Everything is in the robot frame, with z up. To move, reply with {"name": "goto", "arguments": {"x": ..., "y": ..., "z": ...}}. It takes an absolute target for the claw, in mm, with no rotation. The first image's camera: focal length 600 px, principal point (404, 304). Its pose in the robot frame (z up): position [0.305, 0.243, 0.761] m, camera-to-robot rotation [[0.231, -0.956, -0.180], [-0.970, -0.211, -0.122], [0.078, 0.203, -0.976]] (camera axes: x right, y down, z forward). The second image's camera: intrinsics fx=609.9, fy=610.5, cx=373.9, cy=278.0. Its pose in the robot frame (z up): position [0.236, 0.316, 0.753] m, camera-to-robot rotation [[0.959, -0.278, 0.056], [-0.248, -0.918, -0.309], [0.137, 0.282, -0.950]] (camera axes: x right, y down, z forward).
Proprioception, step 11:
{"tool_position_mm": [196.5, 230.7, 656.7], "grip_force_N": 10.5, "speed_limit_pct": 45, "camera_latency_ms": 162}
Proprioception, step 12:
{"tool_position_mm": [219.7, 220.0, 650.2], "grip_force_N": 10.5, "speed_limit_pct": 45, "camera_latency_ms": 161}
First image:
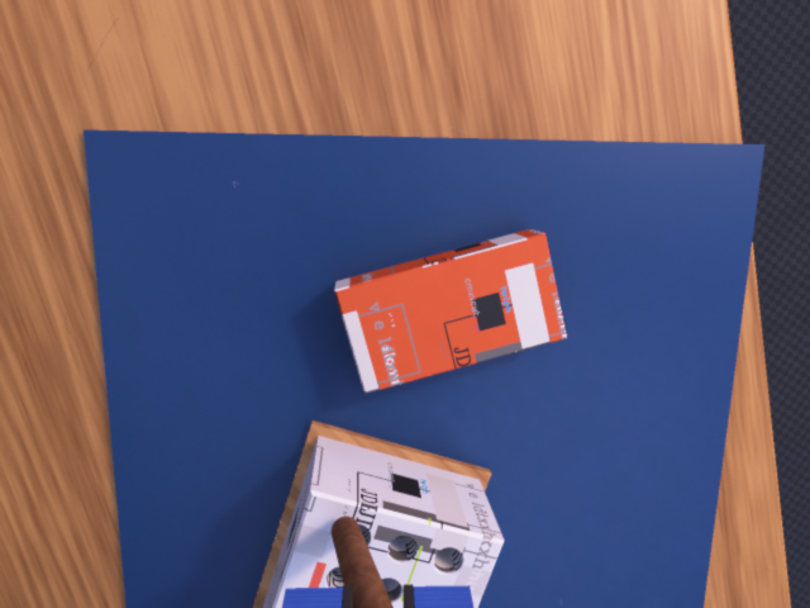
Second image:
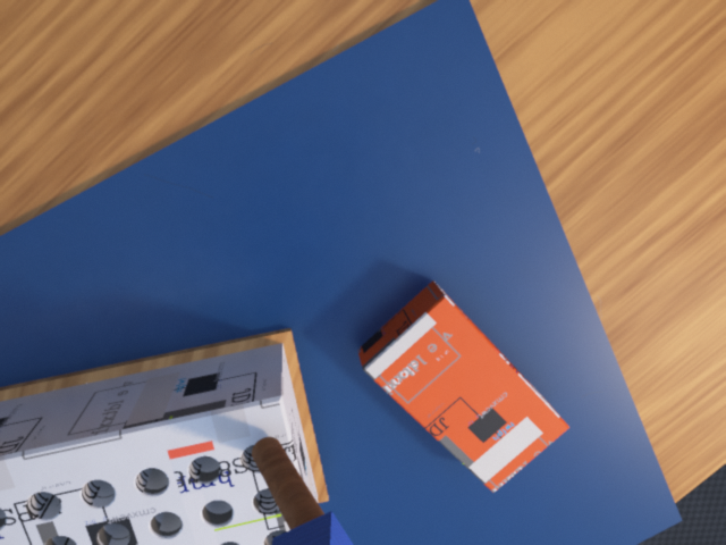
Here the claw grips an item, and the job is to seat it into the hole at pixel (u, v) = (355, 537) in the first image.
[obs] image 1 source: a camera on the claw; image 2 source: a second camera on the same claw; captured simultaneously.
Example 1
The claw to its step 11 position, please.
{"name": "goto", "arguments": {"x": 196.5, "y": 230.7, "z": 656.7}}

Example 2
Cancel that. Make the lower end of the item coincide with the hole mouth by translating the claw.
{"name": "goto", "arguments": {"x": 215.4, "y": 215.8, "z": 646.4}}

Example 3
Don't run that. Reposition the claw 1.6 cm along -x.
{"name": "goto", "arguments": {"x": 203.7, "y": 220.0, "z": 650.2}}
